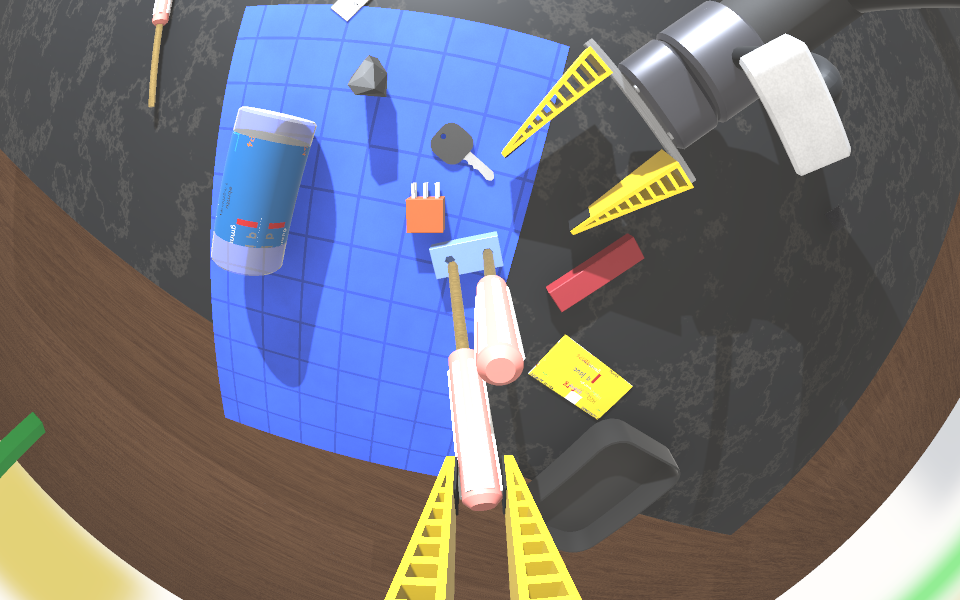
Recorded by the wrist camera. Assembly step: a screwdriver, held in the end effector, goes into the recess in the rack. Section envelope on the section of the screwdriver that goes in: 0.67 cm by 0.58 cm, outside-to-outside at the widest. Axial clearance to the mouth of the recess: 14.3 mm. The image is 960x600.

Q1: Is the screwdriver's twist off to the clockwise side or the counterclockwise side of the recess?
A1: clockwise

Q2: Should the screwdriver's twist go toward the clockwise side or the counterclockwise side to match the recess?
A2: counterclockwise

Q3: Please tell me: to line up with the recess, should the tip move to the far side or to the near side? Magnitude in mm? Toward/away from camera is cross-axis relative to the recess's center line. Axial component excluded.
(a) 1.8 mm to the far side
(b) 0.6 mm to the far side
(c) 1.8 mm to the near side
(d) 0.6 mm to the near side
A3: a

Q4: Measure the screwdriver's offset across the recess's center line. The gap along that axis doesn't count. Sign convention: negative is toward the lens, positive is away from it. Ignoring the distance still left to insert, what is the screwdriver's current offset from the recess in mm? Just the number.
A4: -1.8

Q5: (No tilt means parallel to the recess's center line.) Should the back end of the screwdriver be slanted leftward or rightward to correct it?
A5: It should be slanted leftward.

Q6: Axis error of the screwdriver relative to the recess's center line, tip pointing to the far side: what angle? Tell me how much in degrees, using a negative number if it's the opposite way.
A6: -17
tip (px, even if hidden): [452, 264]
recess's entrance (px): [450, 260]
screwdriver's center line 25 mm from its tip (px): [455, 288]
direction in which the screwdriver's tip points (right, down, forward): [-0.11, -0.66, 0.75]
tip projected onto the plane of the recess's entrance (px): [453, 259]
